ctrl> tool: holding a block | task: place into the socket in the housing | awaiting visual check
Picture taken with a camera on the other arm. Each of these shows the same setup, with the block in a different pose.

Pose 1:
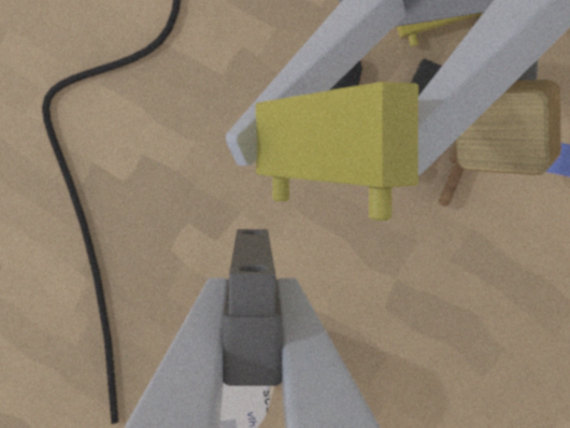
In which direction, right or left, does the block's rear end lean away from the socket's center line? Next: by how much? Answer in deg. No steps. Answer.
1 deg left

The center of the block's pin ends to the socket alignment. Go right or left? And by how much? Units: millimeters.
19 mm left

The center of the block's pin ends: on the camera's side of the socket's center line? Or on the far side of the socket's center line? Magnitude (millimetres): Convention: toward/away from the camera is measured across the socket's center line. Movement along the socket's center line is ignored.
2 mm to the far side

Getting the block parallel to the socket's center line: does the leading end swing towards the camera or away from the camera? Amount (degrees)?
0 deg

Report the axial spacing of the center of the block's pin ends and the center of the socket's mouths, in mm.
10

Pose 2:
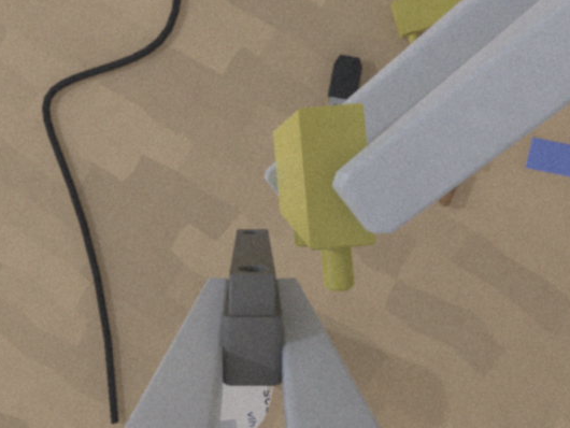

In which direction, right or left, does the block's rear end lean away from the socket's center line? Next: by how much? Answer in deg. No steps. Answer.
5 deg left

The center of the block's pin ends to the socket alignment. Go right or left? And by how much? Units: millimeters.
16 mm left

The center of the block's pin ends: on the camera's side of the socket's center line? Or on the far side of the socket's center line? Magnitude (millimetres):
27 mm to the camera's side

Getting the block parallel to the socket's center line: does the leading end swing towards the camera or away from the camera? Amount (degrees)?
2 deg away

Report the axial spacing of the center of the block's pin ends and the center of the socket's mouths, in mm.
3

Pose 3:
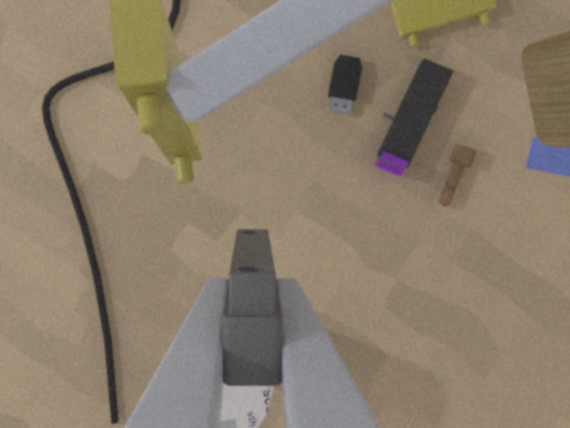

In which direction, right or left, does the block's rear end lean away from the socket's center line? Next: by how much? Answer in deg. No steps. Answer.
7 deg left

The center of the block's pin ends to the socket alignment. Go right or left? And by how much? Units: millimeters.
21 mm right

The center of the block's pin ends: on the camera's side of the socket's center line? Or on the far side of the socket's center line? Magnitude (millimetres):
6 mm to the camera's side

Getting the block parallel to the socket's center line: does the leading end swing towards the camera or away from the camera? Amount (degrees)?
19 deg away

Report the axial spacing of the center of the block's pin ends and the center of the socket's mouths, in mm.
23

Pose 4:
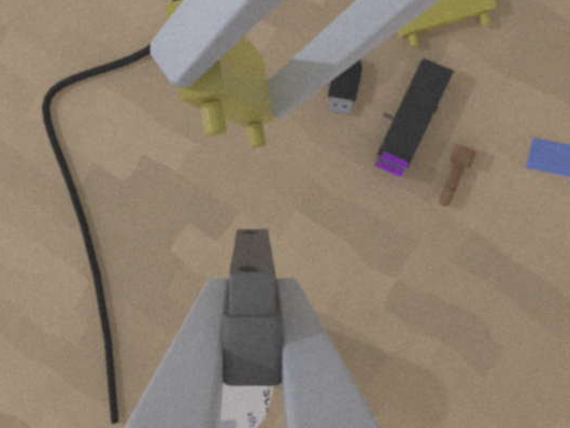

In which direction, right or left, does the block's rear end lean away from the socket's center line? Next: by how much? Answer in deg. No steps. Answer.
9 deg left

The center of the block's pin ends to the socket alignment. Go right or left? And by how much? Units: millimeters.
3 mm right

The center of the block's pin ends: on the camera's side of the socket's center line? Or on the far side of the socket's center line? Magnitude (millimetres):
3 mm to the far side

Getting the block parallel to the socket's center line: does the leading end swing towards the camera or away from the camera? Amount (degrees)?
7 deg away

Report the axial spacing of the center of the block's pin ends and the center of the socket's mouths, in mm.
28

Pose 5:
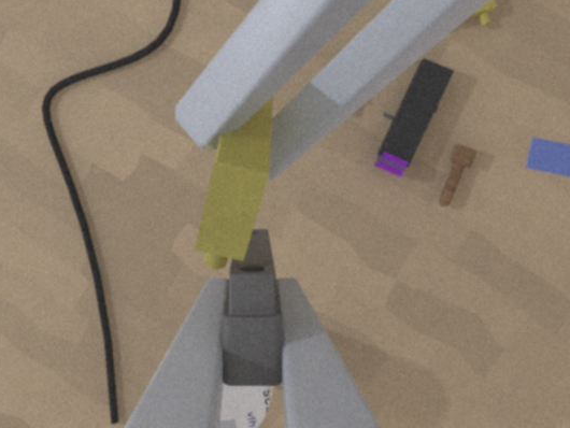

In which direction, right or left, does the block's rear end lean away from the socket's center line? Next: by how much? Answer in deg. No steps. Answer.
12 deg right

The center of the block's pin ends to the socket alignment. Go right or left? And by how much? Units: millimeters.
7 mm right

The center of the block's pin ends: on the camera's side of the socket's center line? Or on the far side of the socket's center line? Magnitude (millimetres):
3 mm to the camera's side

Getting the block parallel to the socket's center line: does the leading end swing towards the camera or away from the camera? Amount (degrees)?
31 deg towards

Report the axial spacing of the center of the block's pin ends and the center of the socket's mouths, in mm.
12

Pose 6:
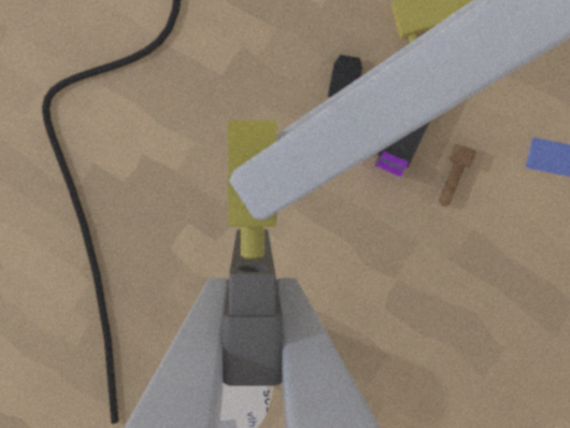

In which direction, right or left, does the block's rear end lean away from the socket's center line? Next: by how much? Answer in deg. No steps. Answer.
0 deg

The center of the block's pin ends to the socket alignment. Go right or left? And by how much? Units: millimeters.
0 mm

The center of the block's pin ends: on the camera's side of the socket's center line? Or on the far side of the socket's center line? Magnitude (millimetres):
0 mm

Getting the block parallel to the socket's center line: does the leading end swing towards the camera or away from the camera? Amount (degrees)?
0 deg

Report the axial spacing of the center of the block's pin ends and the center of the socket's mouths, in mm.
2

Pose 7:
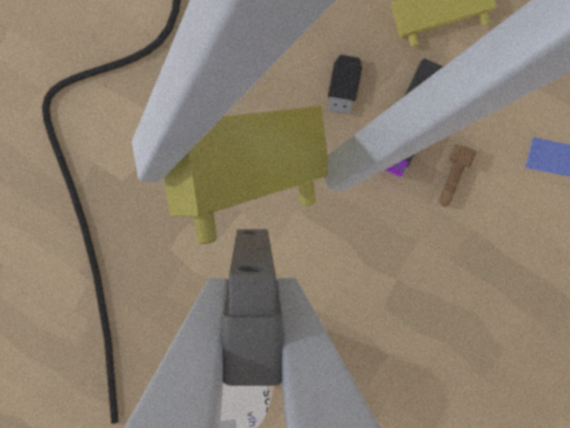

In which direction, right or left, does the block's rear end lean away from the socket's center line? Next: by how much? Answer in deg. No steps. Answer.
8 deg left

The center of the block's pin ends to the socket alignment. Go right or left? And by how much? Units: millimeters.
3 mm left

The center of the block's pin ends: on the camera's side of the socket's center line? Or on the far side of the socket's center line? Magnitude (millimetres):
8 mm to the far side

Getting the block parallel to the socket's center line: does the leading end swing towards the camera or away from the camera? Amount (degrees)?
2 deg towards

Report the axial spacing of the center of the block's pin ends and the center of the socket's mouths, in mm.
6

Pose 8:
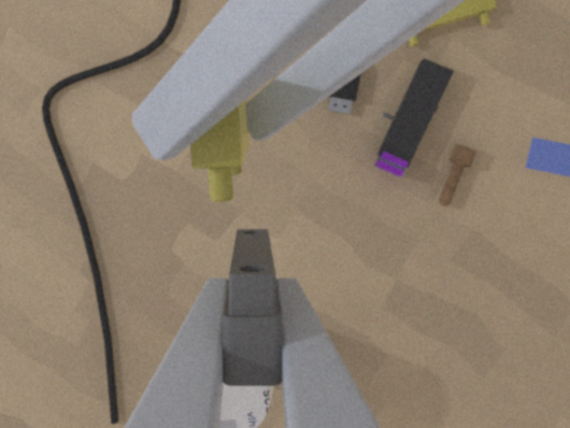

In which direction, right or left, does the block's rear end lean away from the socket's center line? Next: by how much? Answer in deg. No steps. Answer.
3 deg left

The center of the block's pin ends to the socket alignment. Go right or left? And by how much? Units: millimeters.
6 mm right

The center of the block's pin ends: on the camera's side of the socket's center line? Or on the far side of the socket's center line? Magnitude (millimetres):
2 mm to the camera's side

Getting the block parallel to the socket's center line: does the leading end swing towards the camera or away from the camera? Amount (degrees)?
3 deg towards

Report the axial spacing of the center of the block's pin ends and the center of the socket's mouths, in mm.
17
